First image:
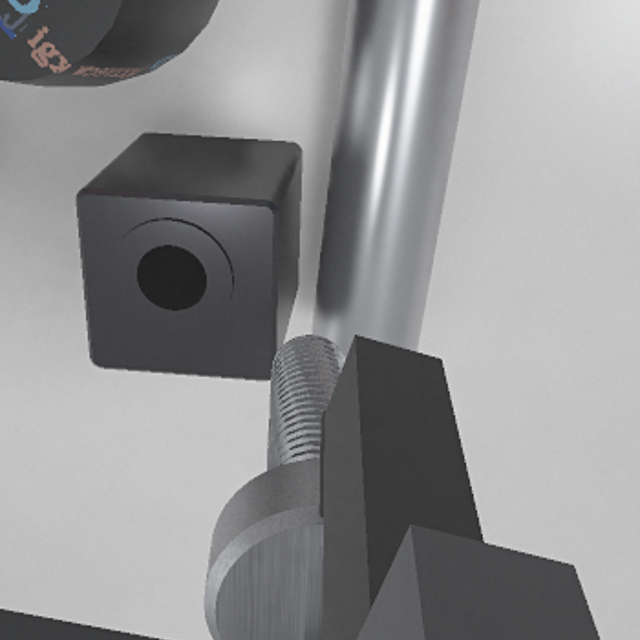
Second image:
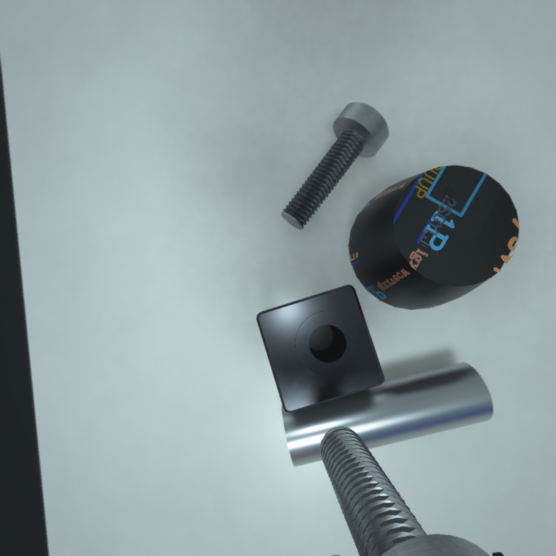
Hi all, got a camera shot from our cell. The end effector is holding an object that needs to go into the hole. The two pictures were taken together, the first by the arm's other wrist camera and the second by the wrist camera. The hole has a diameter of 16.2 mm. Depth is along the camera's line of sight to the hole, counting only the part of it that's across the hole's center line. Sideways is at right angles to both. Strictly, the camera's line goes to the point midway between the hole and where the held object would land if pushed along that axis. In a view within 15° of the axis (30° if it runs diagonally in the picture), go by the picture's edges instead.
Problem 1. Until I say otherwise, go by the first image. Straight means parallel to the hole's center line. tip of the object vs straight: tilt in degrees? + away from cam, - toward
+6°
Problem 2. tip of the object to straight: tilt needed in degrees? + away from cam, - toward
-6°
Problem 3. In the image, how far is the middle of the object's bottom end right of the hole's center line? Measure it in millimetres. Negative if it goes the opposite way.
+34.8
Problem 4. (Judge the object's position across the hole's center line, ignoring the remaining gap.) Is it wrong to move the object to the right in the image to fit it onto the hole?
Yes
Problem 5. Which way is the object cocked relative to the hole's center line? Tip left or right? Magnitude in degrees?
5° left
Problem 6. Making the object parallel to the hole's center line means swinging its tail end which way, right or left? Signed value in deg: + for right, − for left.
-5
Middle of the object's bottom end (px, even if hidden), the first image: [309, 367]
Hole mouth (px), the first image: [171, 278]
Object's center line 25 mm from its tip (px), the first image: [312, 427]
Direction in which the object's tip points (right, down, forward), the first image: [-0.04, -0.37, 0.93]
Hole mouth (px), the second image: [327, 343]
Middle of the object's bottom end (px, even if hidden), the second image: [340, 447]
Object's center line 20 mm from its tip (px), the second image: [358, 480]
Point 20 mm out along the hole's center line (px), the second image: [334, 349]
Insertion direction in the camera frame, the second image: [0.03, 0.09, 1.00]
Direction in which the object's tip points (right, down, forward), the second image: [-0.08, 0.01, 1.00]
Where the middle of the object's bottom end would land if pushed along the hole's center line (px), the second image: [332, 427]
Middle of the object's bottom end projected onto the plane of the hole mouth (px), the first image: [318, 323]
